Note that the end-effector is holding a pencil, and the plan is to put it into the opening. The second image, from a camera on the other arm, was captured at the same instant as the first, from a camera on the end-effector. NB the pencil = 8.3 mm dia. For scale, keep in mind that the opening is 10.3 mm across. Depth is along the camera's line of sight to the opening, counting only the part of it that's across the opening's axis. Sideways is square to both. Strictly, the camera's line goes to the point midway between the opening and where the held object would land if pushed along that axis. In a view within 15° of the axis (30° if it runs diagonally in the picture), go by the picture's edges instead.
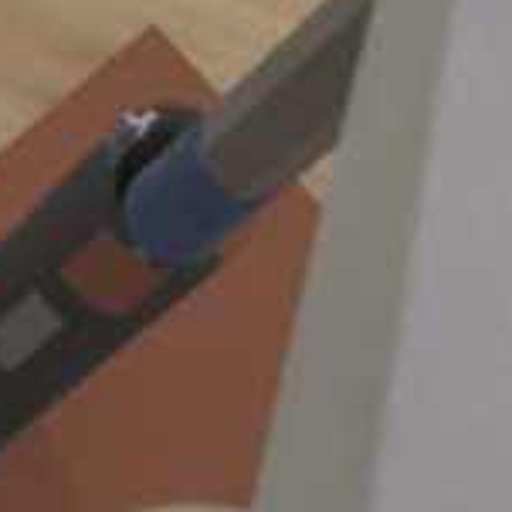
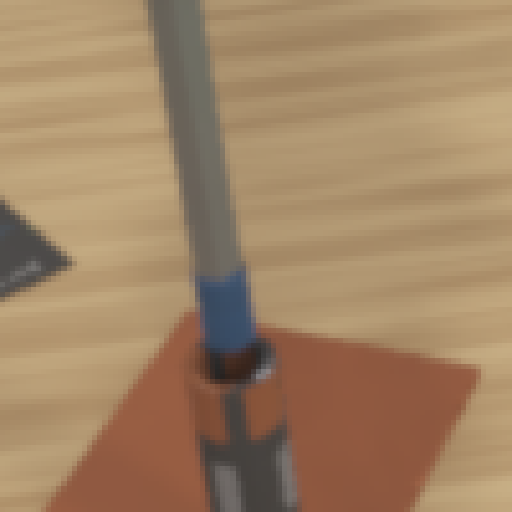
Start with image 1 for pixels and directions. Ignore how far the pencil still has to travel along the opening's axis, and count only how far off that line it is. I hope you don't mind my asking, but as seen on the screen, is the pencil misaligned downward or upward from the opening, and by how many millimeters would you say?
Downward, 1.4 mm
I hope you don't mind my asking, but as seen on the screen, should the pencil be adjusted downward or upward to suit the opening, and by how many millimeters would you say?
Upward, 1.4 mm
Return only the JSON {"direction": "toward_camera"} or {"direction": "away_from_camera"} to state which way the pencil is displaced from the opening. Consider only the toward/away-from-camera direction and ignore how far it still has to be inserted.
{"direction": "toward_camera"}
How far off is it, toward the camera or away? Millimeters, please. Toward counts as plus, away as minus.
+3.4 mm
